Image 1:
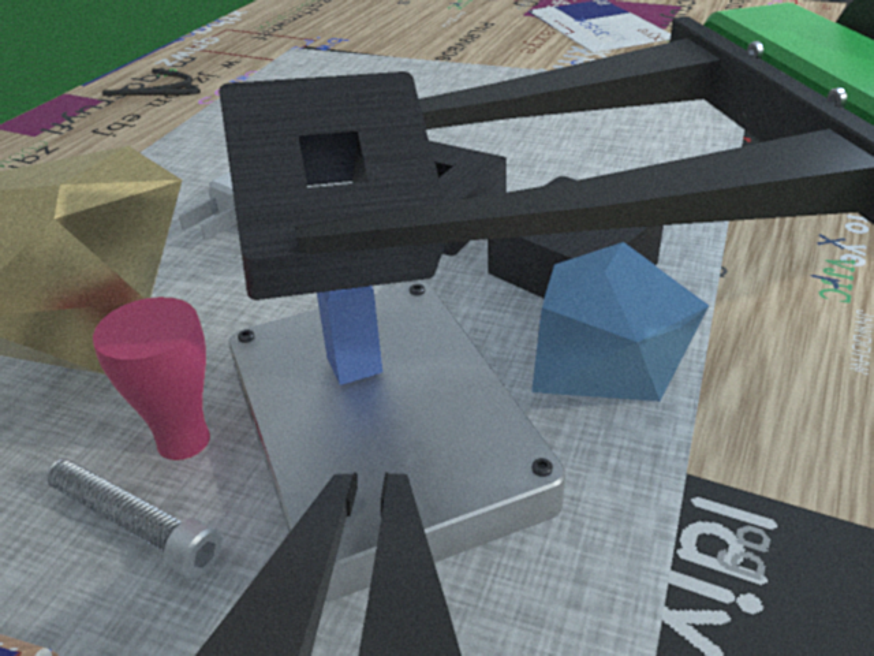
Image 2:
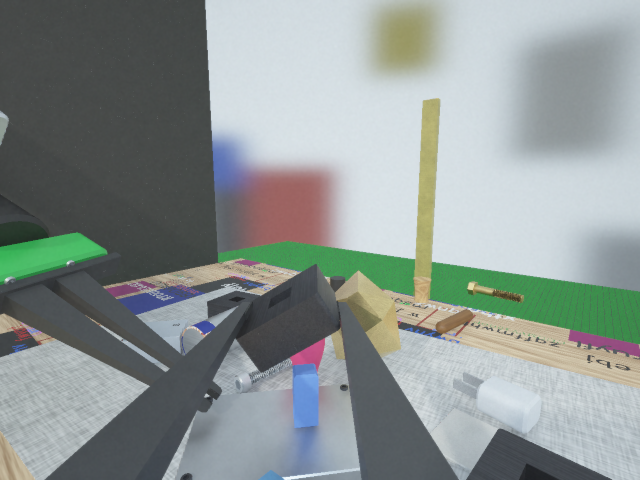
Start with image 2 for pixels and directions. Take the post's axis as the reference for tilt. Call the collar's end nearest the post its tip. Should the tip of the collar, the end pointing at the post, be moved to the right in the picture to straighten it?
No

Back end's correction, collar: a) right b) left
a

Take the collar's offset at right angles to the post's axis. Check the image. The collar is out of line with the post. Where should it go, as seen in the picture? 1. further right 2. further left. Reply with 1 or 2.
1

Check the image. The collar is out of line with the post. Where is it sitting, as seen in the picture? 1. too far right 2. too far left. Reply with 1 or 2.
2

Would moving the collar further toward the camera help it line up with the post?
Yes

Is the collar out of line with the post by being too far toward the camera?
No

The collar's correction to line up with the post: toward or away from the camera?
Toward

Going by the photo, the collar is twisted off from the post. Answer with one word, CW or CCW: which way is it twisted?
CW

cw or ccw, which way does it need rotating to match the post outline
ccw

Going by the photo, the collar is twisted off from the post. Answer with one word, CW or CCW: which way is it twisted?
CW

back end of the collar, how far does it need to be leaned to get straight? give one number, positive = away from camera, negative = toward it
+3°

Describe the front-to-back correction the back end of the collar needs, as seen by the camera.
Leaning away from the camera

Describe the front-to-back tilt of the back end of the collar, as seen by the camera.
Leaning toward the camera
